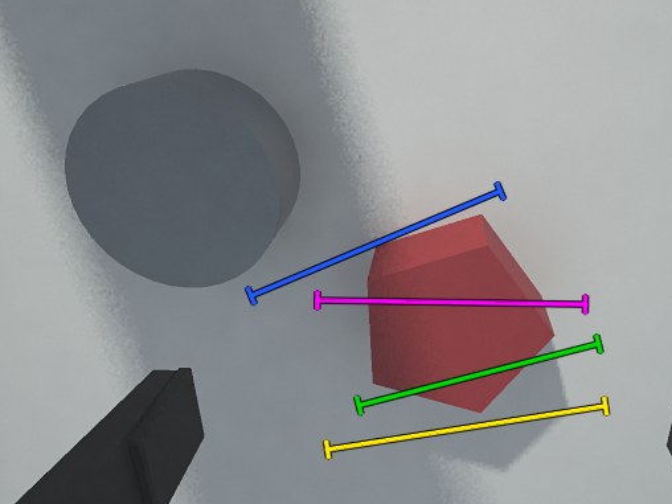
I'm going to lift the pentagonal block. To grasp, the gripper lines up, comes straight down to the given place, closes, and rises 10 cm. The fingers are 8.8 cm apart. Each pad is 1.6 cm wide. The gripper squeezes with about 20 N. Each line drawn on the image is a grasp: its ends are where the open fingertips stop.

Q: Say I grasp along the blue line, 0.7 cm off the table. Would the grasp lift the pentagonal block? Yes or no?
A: No
